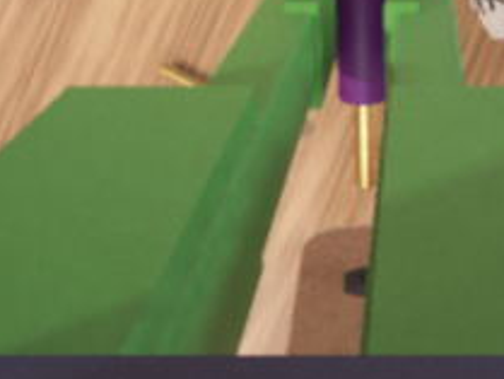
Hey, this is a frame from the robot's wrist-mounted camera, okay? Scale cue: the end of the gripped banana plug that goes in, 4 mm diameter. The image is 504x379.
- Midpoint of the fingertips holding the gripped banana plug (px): [364, 5]
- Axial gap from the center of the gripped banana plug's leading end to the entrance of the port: 19.8 mm
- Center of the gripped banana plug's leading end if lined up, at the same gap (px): [365, 174]
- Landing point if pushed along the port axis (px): [368, 292]
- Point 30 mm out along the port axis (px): [364, 121]
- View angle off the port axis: 66°
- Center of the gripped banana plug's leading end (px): [365, 185]
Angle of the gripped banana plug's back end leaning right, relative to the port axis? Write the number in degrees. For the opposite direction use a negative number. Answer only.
+1
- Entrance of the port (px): [368, 277]
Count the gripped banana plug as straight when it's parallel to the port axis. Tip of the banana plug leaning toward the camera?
No
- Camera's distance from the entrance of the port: 17.0 cm
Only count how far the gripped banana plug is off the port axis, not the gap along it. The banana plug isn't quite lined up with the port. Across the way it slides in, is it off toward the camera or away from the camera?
toward
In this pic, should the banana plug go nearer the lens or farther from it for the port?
Farther
